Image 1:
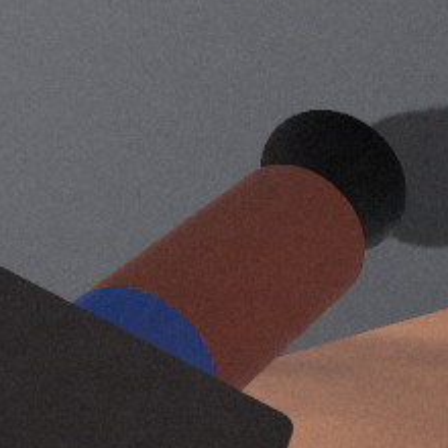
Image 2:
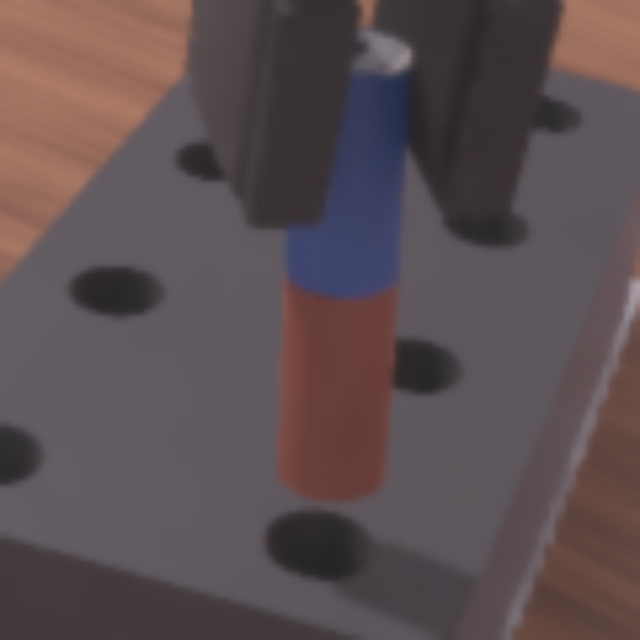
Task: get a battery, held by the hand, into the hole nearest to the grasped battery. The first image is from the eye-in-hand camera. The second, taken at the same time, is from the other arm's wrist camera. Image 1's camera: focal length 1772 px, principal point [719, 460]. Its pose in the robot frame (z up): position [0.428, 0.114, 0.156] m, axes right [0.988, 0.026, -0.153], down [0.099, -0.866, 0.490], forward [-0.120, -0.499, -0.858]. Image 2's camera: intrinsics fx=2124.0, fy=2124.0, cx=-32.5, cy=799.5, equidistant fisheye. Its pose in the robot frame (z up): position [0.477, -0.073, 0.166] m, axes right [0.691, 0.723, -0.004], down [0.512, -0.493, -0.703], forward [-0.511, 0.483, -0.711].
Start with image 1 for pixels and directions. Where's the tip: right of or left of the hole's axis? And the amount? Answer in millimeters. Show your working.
Tip at [297, 233], hole at [333, 182]
Gap along the axis ≈ 9.0 mm
Pushed straight in, it lands at [340, 188]
Its miss has a component of 7.1 px right
Scale that way ≈ 12.8 px/mm
Offset = 7.1 / 12.8 = 0.6 mm
Final answer: Right, 0.6 mm
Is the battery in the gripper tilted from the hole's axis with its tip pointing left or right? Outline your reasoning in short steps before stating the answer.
Tip at [297, 233]
10 mm back along its center line: [231, 288]
If it were straight, that would be at [243, 291]
The difference has a component of 11.8 px left
At about 14.47 px/mm, that's 11.8 / 14.47 = 0.8 mm
Its rear end leans asin(0.8 / 10) = 5° that way, so its tip points right
Final answer: Right
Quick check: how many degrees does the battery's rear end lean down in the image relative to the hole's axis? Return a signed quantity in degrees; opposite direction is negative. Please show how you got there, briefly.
Tip at [297, 233]
10 mm back along its center line: [231, 288]
If it were straight, that would be at [243, 291]
The difference has a component of 2.0 px up in the image
At about 14.04 px/mm, that's 2.0 / 14.04 = 0.1 mm
Its rear end leans asin(0.1 / 10) = 1° that way, so its tip points down in the image
Final answer: -1
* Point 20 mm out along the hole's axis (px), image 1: [229, 291]
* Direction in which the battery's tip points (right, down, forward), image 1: [0.23, -0.47, 0.85]
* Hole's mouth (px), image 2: [319, 544]
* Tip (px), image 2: [331, 475]
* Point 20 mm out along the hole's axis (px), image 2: [340, 377]
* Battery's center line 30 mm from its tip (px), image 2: [344, 194]
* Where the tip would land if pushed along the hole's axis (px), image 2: [321, 548]
